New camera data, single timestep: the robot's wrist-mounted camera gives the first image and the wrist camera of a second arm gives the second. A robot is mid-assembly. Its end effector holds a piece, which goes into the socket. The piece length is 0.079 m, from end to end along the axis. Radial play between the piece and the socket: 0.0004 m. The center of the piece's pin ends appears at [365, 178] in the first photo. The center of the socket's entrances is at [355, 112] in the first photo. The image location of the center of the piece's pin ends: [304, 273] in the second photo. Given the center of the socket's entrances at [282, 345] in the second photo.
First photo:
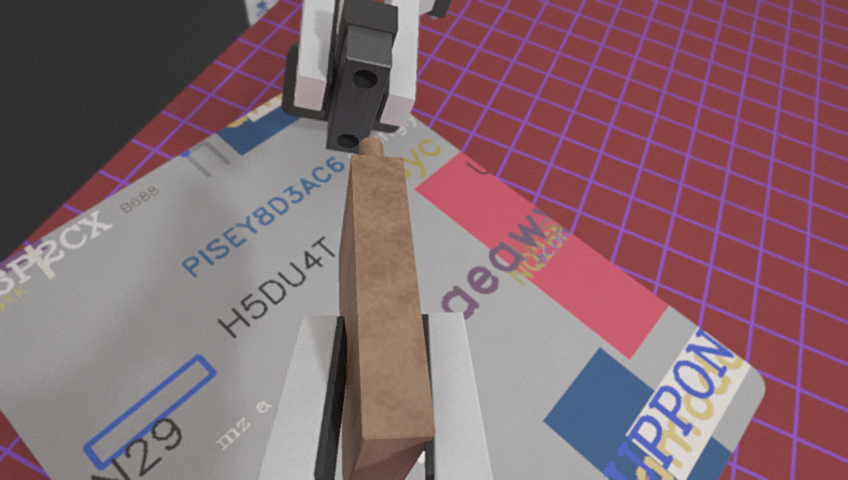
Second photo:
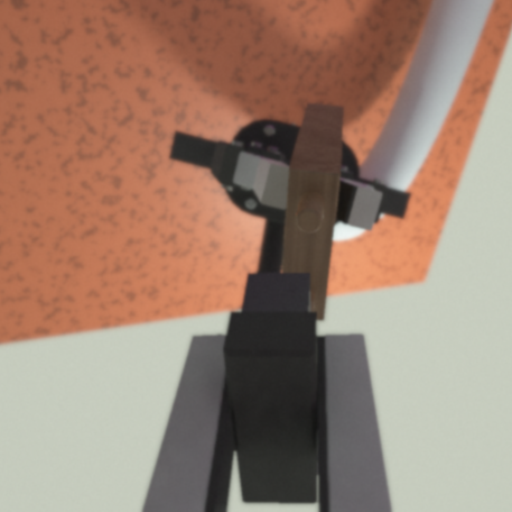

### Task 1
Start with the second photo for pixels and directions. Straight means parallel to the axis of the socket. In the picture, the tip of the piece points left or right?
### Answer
left

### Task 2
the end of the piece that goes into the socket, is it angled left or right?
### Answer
left

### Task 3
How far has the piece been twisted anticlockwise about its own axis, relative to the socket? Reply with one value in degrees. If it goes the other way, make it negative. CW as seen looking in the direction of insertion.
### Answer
5

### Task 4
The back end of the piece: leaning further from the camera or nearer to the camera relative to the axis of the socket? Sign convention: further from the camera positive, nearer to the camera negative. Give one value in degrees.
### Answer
7

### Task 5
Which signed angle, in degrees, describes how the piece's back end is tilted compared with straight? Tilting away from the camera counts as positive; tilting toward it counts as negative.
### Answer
+7°

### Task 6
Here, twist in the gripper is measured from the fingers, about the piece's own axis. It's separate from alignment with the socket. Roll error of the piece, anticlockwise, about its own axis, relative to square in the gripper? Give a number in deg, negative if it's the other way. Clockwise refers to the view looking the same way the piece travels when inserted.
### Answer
-11

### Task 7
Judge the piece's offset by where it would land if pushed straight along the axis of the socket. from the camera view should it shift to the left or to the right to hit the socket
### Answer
to the left

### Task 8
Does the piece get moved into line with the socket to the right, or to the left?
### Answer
left

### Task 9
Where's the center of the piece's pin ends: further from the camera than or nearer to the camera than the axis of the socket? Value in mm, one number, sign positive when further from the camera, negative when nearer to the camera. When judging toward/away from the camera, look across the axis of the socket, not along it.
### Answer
-4

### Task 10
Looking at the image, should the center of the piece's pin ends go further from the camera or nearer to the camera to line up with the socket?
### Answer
Further
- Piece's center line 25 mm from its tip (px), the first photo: [369, 250]
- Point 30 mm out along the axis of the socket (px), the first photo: [352, 197]
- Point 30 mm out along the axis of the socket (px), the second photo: [289, 262]
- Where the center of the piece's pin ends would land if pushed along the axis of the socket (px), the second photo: [301, 331]
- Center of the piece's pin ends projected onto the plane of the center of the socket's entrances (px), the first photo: [366, 123]

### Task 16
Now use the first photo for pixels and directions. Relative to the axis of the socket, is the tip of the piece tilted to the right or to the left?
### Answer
Left

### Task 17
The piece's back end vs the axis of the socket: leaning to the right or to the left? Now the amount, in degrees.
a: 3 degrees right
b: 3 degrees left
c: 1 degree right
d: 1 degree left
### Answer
a

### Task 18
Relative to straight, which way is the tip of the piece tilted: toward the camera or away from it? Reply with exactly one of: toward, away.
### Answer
away

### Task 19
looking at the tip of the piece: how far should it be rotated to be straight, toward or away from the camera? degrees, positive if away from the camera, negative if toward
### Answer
-7°

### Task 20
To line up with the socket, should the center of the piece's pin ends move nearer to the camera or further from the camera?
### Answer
Nearer
